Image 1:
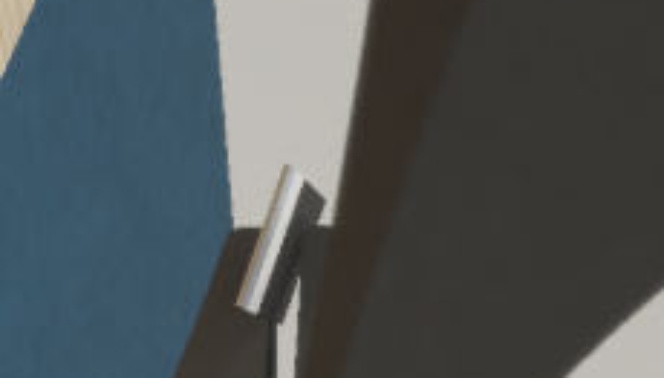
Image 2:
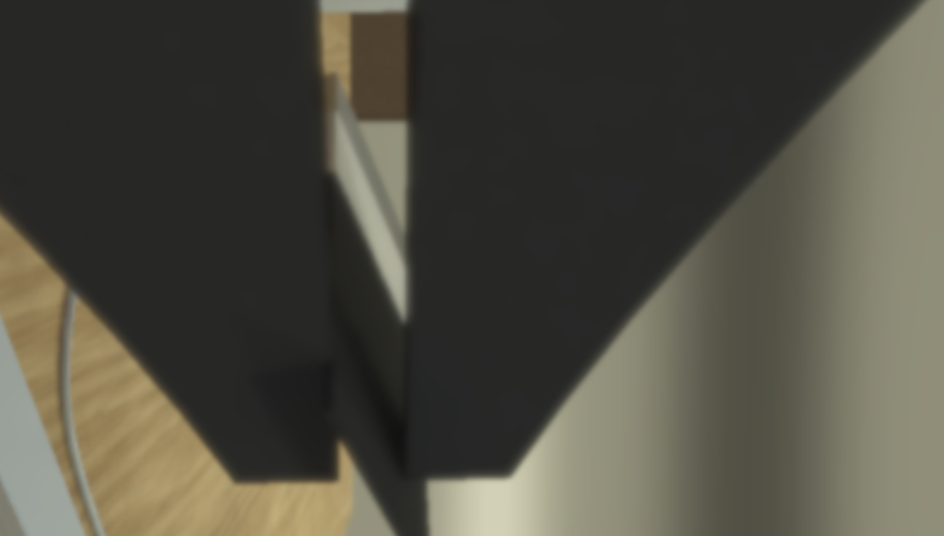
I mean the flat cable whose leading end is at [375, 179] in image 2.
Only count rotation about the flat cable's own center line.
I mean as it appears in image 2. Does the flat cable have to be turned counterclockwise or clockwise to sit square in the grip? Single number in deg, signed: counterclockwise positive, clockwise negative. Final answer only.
-17
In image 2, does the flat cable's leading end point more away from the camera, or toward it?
Away
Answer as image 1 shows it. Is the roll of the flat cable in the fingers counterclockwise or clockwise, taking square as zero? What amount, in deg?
17° clockwise
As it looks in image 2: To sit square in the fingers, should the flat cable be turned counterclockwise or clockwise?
Clockwise
